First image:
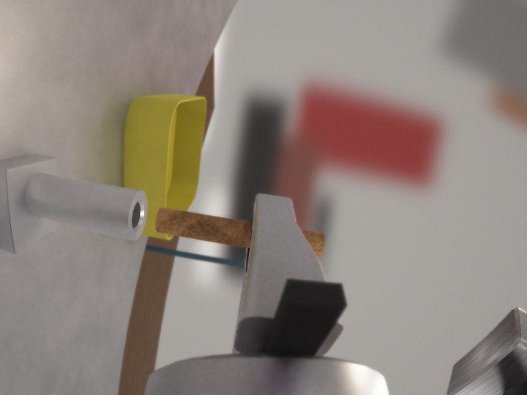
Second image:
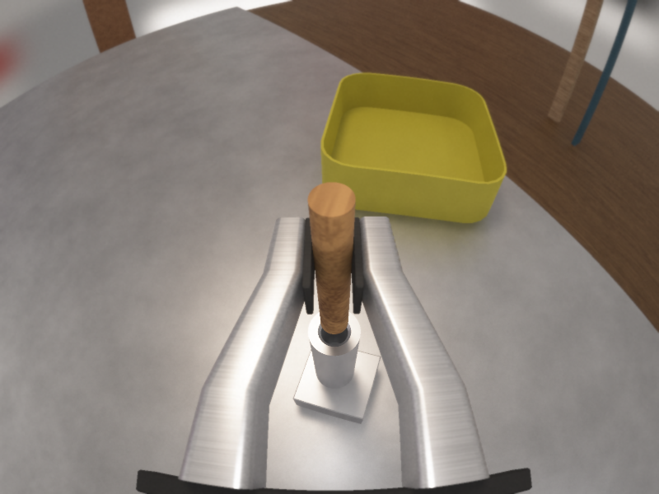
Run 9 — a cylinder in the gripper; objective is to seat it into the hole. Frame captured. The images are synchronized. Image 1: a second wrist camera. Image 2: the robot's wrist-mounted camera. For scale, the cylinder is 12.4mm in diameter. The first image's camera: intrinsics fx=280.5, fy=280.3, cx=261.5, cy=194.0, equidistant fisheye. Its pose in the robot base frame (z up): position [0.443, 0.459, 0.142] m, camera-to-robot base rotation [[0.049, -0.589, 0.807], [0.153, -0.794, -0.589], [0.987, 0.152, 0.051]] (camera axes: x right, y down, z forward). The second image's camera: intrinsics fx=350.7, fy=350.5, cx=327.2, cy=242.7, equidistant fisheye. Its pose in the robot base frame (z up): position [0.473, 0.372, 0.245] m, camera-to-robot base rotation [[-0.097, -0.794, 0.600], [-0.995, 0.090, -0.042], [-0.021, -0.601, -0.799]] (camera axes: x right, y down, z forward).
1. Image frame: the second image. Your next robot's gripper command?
It's lined up and straight, so push it straight in.
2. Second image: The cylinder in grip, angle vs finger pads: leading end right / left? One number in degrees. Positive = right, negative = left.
0
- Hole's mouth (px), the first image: (138, 215)
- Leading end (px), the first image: (159, 219)
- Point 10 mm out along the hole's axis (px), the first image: (157, 219)
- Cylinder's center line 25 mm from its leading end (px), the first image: (209, 228)
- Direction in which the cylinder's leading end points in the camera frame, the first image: [-0.99, -0.16, -0.04]
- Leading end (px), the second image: (334, 321)
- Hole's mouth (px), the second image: (334, 331)
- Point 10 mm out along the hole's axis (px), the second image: (334, 322)
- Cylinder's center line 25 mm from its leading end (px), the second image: (333, 295)
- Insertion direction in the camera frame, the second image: [0.02, 0.60, 0.80]
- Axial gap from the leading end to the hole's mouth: 11 mm
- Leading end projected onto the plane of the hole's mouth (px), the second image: (334, 331)
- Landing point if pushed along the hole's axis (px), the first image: (138, 215)
